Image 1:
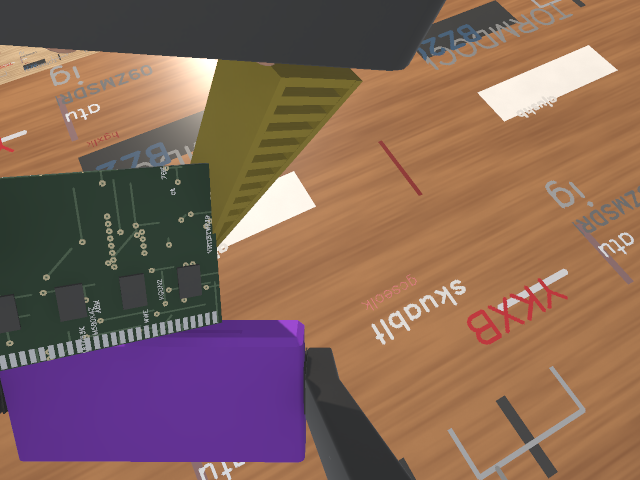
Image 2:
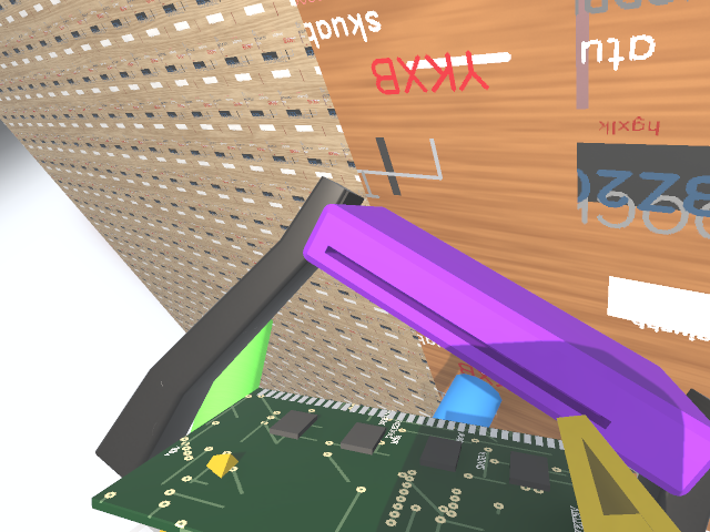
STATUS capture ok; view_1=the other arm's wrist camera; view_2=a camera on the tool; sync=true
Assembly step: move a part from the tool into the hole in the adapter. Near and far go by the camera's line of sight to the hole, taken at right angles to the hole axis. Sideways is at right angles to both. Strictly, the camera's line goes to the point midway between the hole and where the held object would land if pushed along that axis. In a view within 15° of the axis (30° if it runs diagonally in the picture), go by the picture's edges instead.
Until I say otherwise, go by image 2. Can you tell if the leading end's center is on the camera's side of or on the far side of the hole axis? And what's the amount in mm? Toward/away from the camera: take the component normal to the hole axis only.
20.5 mm to the far side

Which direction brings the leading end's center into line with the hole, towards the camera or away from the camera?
towards

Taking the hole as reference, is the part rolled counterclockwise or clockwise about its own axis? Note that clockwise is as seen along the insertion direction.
counterclockwise

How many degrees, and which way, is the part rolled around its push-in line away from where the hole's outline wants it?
27.5° counterclockwise.

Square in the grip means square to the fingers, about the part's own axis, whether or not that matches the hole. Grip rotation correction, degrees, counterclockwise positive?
+16.6°

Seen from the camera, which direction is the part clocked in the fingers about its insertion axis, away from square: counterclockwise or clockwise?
clockwise

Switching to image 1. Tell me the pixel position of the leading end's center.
(92, 349)

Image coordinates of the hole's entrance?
(130, 331)

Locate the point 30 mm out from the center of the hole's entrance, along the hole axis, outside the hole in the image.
(116, 234)

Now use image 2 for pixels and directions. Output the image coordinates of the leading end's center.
(398, 414)

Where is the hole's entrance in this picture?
(455, 330)

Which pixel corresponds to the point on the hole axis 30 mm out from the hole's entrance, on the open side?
(429, 377)

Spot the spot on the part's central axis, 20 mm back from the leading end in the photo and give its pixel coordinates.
(368, 463)

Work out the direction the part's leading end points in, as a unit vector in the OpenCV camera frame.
[0.34, -0.10, 0.94]

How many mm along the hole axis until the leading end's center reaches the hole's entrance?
5.9 mm

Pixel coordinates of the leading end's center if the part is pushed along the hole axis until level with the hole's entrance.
(404, 404)

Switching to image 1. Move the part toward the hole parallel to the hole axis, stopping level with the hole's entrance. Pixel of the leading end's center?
(96, 370)
